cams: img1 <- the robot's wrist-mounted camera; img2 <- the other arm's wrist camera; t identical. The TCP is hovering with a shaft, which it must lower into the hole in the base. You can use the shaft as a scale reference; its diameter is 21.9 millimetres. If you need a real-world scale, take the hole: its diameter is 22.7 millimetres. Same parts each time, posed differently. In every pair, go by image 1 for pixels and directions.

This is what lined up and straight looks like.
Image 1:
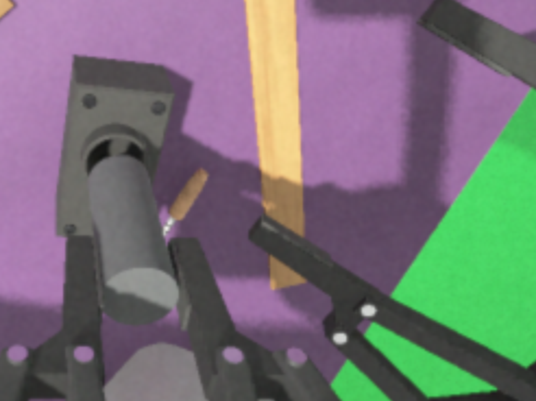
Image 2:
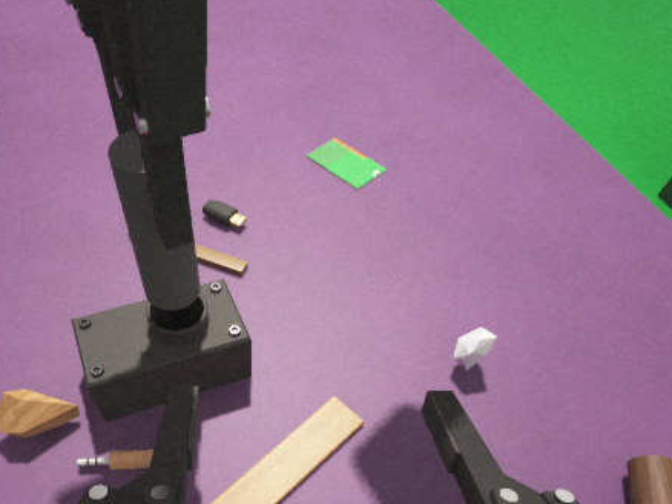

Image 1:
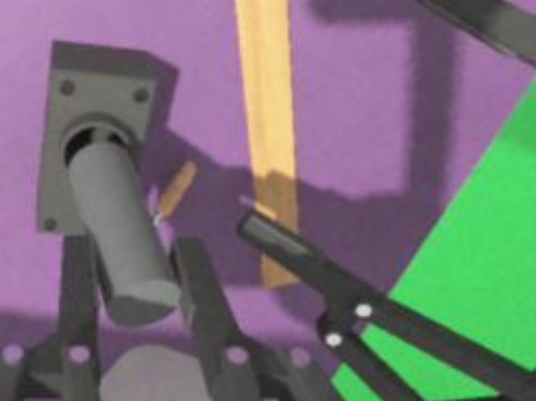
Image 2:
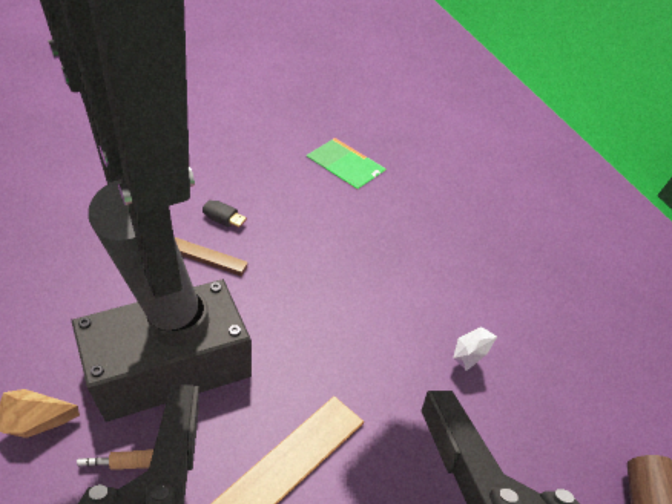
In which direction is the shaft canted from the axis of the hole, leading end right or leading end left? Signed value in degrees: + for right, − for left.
-7
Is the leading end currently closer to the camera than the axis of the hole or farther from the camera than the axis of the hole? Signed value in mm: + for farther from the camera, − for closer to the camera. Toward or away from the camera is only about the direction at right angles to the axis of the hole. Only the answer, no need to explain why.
+2.2
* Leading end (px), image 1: (99, 167)
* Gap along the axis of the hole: 4.6 mm

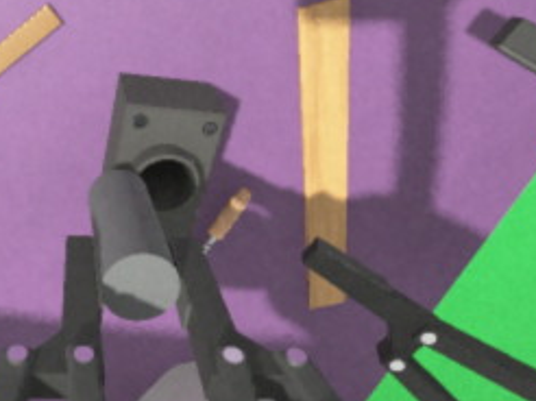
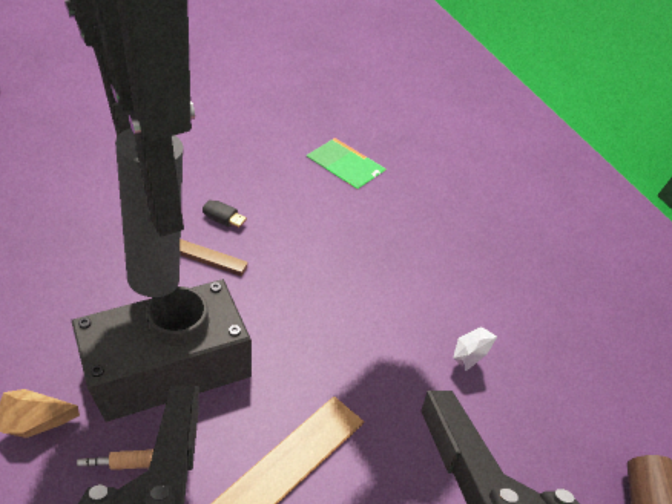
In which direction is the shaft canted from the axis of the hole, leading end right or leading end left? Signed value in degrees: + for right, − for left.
-3
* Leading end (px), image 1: (117, 197)
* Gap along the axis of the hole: 2.8 mm

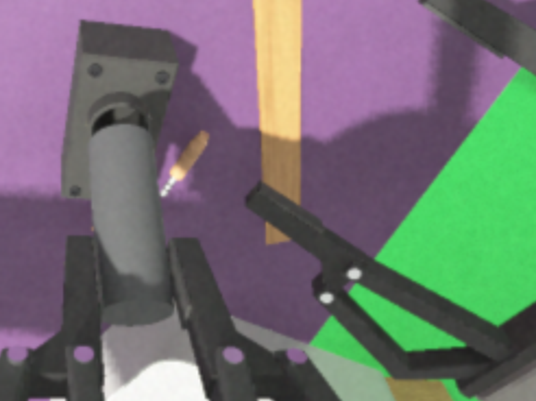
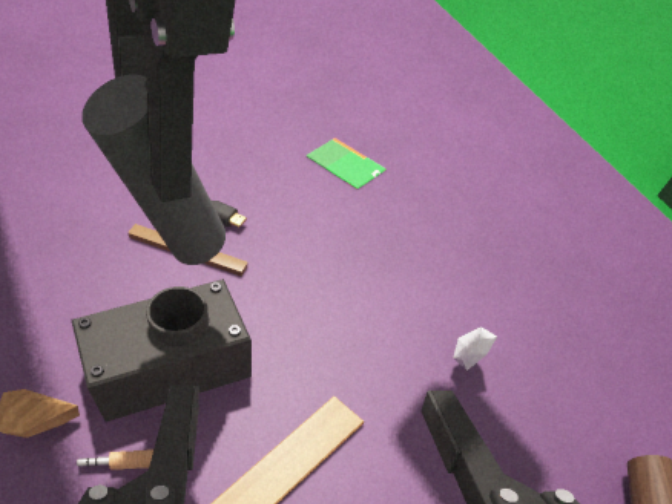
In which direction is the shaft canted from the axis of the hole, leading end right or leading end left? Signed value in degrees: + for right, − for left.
+2
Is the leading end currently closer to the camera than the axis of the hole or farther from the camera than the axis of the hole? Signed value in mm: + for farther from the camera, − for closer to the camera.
-14.4
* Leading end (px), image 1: (120, 145)
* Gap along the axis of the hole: 29.0 mm

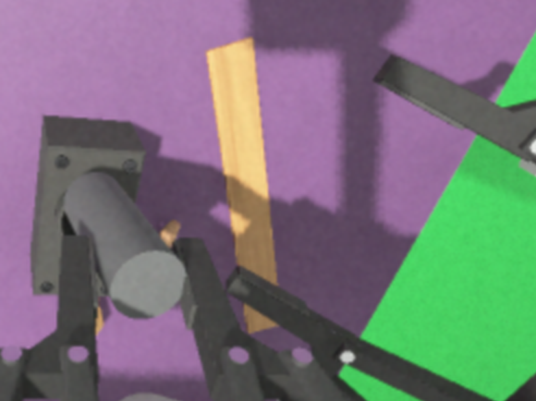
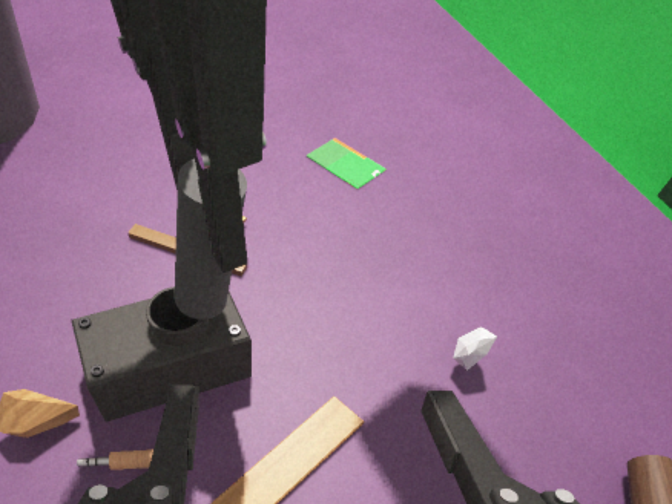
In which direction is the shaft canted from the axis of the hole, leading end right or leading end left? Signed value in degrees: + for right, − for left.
-8
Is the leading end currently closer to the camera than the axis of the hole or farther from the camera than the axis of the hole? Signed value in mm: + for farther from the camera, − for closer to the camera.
-10.5
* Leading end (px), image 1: (93, 200)
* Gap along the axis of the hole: 1.9 mm
